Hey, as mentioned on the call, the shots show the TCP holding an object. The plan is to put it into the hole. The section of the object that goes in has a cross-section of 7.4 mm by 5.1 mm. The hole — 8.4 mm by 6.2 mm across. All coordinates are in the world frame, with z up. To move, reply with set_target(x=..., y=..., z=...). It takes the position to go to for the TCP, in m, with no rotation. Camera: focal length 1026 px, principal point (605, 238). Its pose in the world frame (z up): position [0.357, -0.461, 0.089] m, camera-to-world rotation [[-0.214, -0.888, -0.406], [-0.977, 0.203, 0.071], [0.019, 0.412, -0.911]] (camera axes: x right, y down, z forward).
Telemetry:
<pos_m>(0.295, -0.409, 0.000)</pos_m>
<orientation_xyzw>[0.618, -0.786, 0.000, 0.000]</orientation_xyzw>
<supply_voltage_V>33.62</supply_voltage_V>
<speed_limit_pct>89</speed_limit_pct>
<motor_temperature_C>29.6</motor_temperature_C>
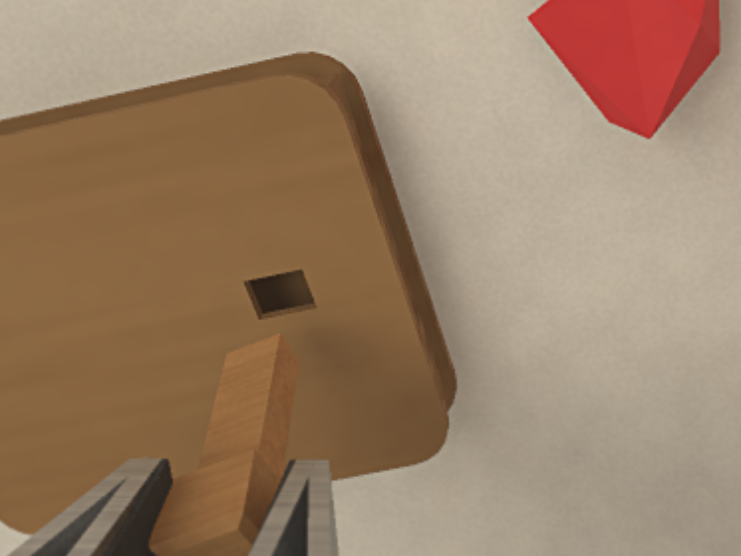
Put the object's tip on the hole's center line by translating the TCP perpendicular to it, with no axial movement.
set_target(x=0.298, y=-0.409, z=0.000)
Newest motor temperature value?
29.6 C
